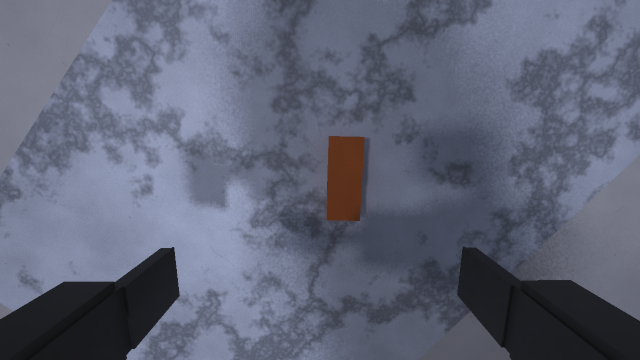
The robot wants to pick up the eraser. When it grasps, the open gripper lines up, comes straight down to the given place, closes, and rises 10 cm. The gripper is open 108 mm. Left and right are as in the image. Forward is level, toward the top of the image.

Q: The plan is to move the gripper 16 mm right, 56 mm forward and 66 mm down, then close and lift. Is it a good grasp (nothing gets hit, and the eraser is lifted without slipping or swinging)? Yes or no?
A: Yes

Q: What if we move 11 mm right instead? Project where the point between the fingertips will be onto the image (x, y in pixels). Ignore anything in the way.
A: [348, 271]

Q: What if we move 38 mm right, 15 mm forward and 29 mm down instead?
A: [397, 209]

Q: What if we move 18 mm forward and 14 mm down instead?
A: [318, 213]

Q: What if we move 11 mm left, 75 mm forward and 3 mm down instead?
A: [285, 64]

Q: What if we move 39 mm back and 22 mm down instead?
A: [318, 319]

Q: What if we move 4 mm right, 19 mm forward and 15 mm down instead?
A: [327, 212]
